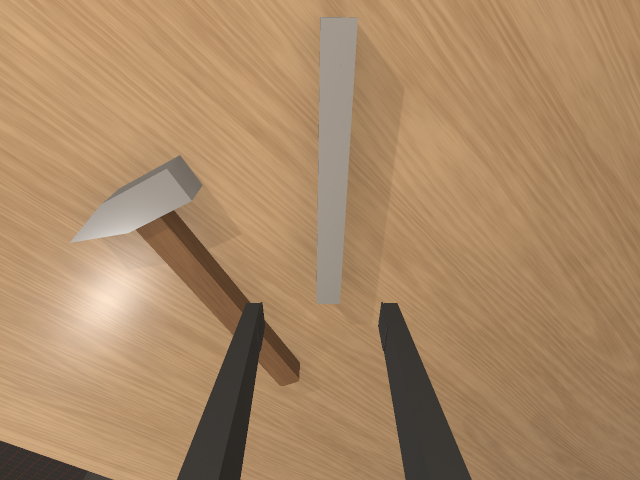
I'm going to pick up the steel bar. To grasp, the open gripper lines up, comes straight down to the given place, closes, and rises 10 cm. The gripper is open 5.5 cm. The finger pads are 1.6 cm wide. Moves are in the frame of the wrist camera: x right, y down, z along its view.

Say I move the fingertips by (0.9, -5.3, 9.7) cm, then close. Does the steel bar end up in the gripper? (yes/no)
no

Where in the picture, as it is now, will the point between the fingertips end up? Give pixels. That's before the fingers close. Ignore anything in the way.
(332, 215)
